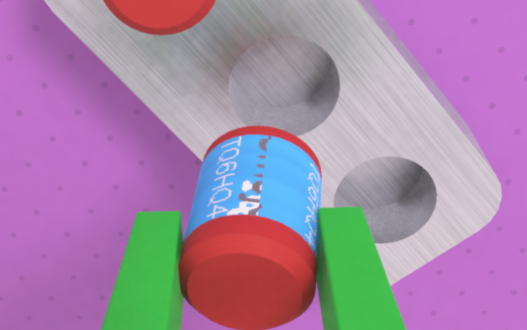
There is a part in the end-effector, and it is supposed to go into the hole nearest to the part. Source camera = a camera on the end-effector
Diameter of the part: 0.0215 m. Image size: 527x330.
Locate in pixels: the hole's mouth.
(284, 88)

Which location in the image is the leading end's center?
(262, 167)

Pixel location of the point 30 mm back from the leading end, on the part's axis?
(244, 292)

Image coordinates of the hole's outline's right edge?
(339, 83)

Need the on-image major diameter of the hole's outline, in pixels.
111 px

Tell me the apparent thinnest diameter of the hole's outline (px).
101 px

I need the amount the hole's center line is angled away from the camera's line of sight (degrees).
24.3°

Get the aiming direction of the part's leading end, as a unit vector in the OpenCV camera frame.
[0.12, -0.64, 0.76]

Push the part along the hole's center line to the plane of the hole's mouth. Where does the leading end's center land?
(259, 112)

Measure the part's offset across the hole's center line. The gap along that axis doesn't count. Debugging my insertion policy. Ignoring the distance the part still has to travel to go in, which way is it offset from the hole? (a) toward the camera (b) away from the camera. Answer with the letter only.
b

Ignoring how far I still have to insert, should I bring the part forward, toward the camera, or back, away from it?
I should bring it forward.

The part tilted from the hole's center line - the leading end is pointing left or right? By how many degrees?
Right, 7.6°

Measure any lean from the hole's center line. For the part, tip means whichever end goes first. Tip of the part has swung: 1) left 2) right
2

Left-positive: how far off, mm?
5 mm

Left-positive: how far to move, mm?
-5 mm

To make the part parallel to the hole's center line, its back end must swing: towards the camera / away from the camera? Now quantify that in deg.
Towards, 9.1°

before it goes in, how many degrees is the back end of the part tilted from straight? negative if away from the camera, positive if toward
-9.1°
